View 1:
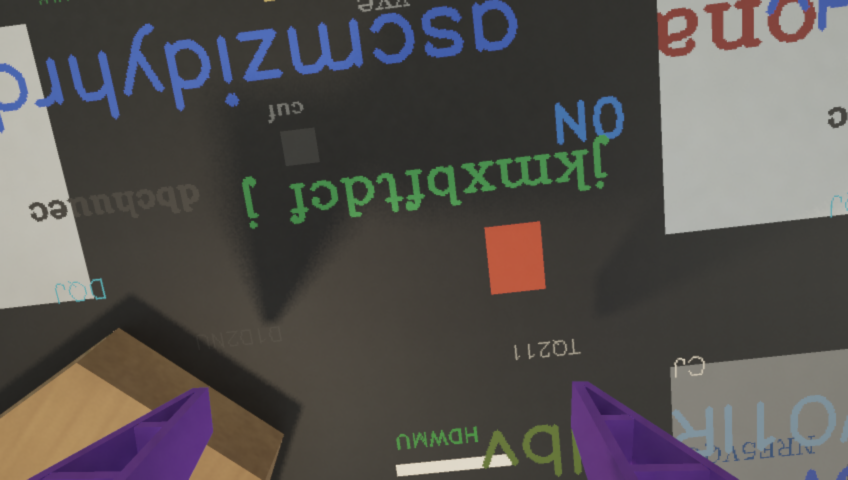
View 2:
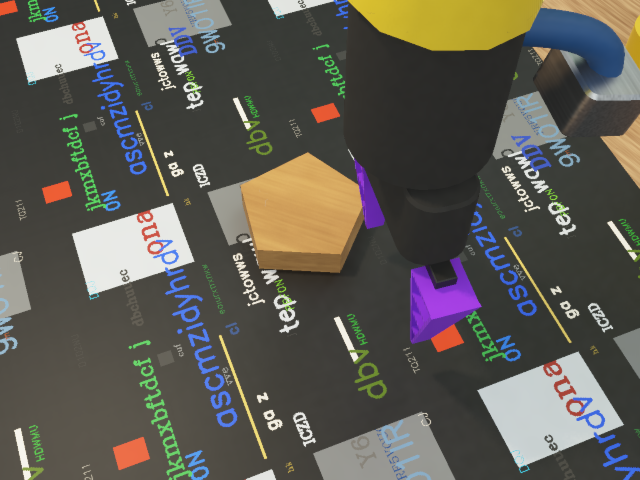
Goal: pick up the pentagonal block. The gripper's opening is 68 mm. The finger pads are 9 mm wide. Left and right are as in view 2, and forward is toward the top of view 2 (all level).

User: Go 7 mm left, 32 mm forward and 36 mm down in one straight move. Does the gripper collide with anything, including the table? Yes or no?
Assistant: Yes
